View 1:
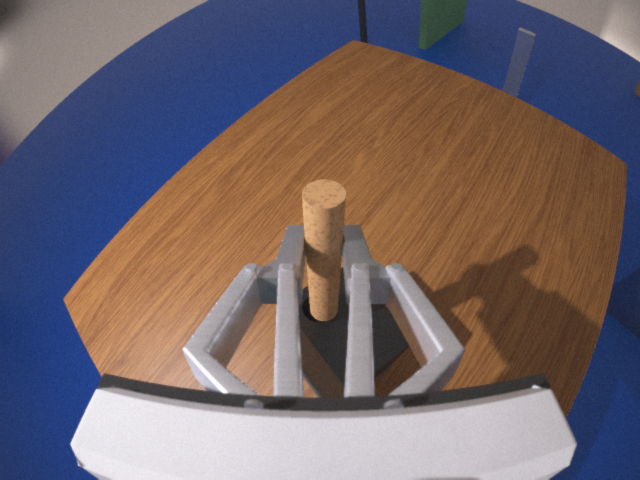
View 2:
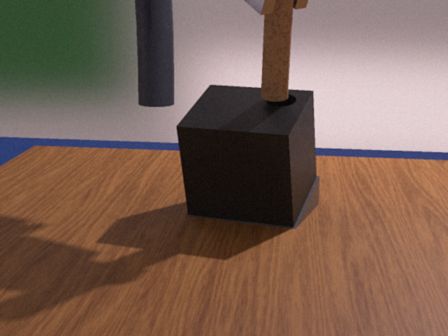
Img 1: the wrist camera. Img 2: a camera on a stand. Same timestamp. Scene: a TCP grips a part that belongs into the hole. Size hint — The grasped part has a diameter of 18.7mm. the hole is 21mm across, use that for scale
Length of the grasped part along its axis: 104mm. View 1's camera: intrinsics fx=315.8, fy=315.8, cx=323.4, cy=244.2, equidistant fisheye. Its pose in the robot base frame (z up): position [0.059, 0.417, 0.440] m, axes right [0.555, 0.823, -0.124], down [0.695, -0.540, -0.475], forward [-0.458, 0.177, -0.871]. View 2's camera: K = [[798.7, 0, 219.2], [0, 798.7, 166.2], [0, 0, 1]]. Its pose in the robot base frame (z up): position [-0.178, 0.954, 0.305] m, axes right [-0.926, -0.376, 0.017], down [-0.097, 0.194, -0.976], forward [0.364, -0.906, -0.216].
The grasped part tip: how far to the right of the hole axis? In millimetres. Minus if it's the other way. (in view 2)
-4.6
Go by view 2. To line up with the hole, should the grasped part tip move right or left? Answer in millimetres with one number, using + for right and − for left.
4.6
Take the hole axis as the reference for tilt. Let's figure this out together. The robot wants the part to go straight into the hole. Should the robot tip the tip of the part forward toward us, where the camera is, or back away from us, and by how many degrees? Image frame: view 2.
Back away from us, 5 degrees.
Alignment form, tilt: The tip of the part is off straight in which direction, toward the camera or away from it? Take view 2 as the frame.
The tip is off straight by 5° toward the camera.
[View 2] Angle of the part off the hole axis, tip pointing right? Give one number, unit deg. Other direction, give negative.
-6
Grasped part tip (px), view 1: (323, 308)
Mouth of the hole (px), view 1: (317, 308)
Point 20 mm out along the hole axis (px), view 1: (320, 293)
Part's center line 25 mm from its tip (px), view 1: (323, 290)
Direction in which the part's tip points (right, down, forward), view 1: [0.00, 0.63, 0.77]
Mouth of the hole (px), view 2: (281, 100)
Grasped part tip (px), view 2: (274, 96)
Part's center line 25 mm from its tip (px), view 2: (276, 61)
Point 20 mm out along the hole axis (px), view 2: (279, 73)
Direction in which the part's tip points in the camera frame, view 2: [-0.02, 0.90, 0.43]
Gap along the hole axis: 3.6 mm
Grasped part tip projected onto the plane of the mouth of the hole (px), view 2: (274, 101)
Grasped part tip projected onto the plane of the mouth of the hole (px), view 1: (323, 311)
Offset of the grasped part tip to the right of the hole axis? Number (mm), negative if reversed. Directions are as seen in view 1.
4.6
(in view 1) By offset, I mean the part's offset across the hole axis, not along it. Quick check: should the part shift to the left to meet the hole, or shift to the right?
It should shift to the left.
